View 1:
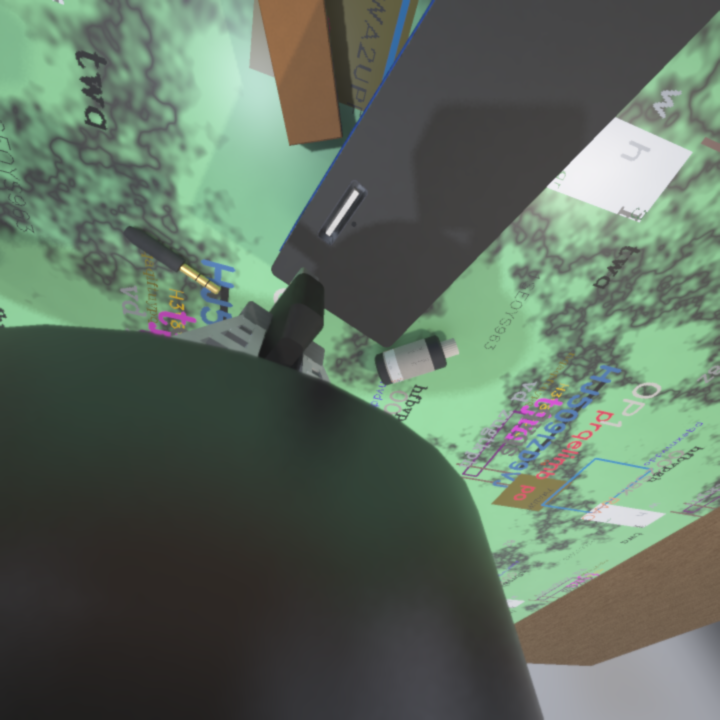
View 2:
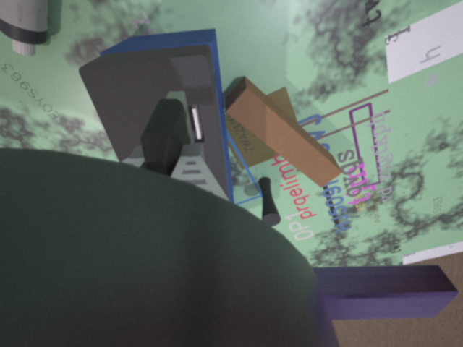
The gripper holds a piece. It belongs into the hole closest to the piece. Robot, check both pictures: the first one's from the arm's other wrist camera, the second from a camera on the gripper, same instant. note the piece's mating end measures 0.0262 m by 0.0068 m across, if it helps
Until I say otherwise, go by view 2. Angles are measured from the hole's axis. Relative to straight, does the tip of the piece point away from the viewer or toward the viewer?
toward
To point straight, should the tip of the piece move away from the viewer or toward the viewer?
away
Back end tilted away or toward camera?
away
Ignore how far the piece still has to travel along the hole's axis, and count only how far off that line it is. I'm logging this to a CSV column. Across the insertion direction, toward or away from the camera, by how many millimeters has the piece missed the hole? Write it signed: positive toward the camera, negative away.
23.8
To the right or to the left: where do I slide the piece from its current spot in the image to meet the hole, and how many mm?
To the right, 7.8 mm
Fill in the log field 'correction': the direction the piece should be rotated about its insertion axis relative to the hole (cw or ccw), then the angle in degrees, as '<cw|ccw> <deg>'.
ccw 3
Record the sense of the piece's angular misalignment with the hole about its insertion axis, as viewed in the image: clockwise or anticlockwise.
clockwise
